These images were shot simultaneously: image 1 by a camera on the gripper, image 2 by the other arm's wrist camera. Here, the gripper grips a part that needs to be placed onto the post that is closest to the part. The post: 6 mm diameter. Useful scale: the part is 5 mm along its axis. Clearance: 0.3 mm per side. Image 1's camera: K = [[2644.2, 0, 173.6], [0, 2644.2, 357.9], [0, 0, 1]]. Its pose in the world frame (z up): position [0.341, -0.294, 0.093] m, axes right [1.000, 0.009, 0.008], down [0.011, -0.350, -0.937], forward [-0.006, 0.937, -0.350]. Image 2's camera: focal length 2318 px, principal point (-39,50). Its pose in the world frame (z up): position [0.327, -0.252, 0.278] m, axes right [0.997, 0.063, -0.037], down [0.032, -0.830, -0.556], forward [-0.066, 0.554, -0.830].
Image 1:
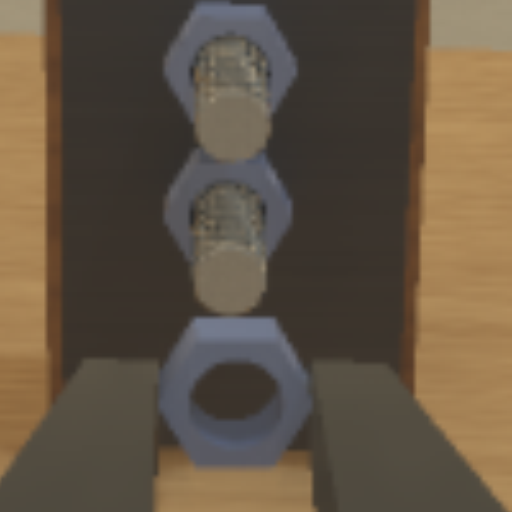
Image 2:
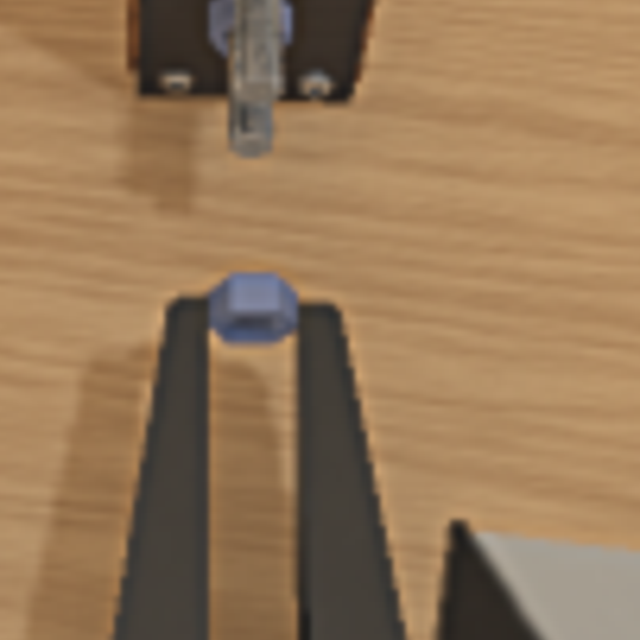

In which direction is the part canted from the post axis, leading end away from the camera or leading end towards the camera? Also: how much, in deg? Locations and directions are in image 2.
0.6 degrees towards
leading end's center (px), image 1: (232,378)
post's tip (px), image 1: (230,282)
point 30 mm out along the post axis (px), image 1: (234,423)
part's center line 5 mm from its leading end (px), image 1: (236,403)
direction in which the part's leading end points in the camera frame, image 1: [-0.03, -0.36, 0.93]
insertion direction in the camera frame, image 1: [0.01, -0.35, 0.94]
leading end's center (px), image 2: (251,290)
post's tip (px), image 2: (251,147)
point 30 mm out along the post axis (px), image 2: (252,360)
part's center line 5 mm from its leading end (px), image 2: (253,327)
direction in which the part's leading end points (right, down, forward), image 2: [0.02, -0.84, 0.55]
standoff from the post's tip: 20 mm
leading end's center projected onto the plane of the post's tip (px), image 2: (250,148)
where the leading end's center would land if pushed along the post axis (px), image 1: (229,285)
